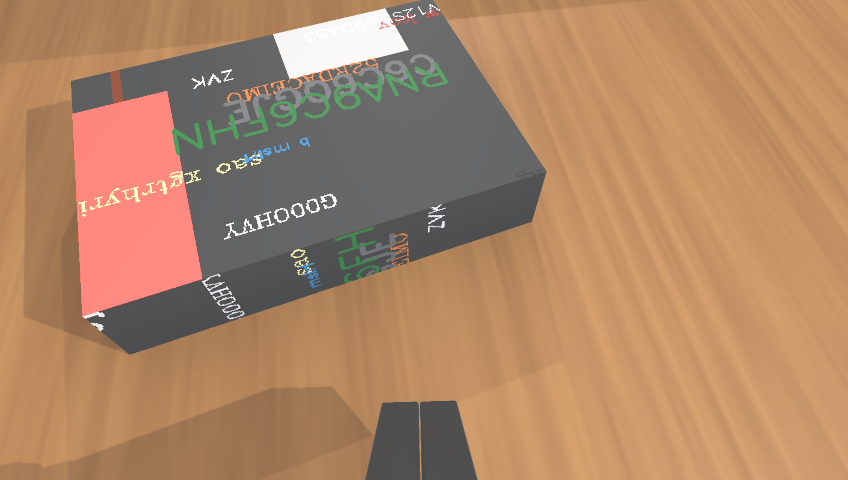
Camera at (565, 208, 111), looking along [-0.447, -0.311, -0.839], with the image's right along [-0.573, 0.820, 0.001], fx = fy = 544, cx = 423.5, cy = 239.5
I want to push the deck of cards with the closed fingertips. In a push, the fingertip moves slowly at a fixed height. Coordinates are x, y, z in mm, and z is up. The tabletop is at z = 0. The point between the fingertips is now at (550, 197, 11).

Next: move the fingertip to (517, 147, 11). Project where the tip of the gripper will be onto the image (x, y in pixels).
(323, 205)

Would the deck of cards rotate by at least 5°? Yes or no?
No
